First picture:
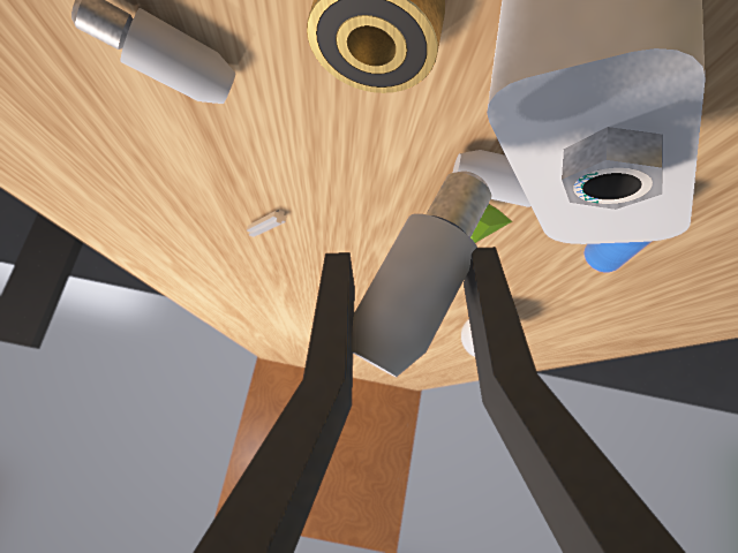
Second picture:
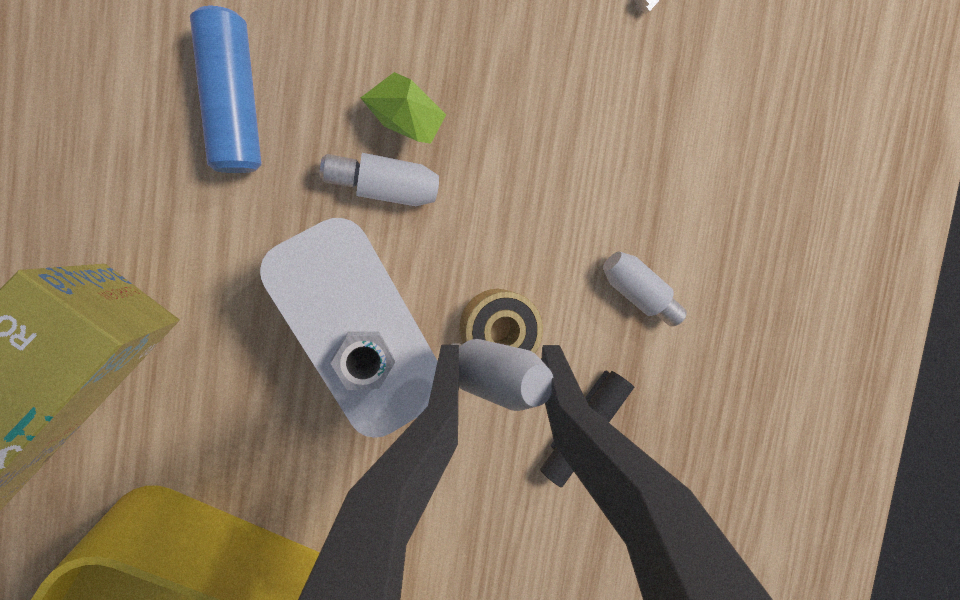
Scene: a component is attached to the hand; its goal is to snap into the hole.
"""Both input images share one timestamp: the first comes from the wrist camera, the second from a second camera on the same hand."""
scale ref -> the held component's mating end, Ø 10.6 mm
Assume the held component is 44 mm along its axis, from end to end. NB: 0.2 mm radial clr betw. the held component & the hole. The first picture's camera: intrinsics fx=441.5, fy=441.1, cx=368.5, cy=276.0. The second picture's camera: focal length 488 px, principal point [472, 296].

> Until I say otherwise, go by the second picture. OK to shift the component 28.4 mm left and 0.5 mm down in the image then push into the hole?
No. Swing the component's rear end 18.4° left and 2.5° down in the image, pivoting on its tip. Then make that move, and guide it straight in.
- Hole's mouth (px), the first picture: [611, 186]
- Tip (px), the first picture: [471, 182]
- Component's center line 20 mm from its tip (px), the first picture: [429, 260]
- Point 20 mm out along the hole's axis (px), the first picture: [608, 276]
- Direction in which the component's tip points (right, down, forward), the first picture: [0.49, -0.85, 0.20]
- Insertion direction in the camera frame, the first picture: [0.19, -0.94, 0.29]
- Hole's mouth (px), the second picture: [363, 362]
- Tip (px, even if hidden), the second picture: [452, 358]
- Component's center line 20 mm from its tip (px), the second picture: [485, 369]
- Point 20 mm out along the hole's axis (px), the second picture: [364, 379]
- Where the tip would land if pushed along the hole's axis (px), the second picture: [450, 356]
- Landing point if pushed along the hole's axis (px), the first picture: [473, 170]
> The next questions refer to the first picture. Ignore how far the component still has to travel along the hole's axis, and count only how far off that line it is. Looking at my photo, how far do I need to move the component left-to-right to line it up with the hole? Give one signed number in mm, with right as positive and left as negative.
+27.7 mm
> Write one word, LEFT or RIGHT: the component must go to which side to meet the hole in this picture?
RIGHT
